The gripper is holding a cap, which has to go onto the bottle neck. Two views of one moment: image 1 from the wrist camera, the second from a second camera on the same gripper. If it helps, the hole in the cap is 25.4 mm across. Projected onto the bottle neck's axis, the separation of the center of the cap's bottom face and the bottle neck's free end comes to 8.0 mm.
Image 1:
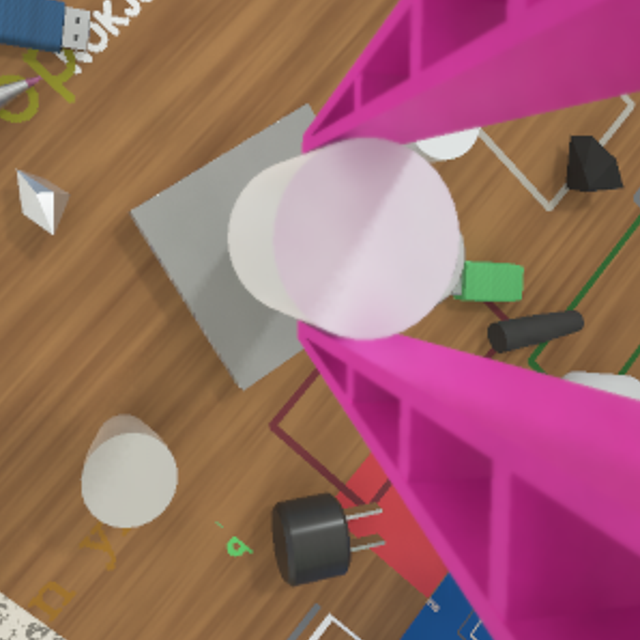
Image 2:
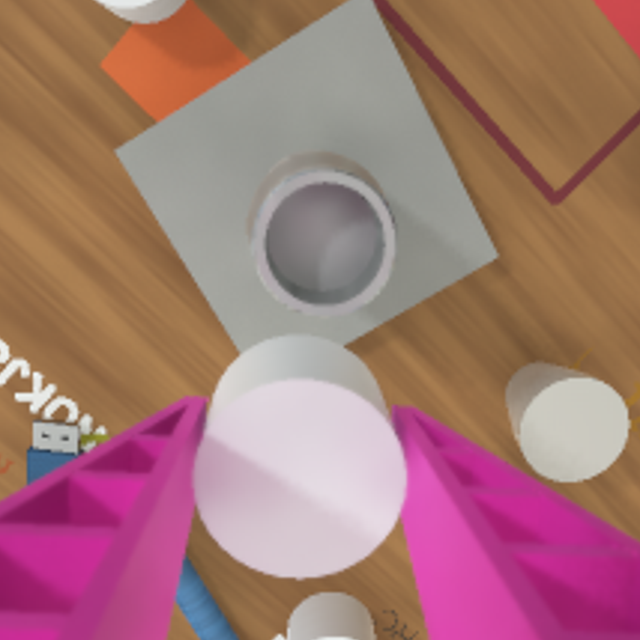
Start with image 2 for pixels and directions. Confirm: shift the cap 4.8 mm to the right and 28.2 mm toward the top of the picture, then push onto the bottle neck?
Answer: Yes. It's already straight, so go ahead.

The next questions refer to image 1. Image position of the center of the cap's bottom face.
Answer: [302, 237]

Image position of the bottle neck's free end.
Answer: [415, 255]

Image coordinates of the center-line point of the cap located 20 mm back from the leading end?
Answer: [342, 238]

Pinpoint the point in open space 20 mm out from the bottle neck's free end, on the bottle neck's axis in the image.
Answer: [469, 258]

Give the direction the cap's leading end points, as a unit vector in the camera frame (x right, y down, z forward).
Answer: [-0.24, -0.03, 0.97]

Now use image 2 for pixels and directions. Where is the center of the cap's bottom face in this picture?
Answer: [298, 420]

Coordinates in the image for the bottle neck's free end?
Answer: [325, 245]

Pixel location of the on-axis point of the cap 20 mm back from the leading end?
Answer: [299, 458]

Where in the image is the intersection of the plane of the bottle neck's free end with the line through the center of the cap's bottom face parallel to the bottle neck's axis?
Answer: [297, 407]

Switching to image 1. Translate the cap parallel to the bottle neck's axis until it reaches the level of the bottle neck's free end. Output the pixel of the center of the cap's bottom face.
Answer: [289, 237]
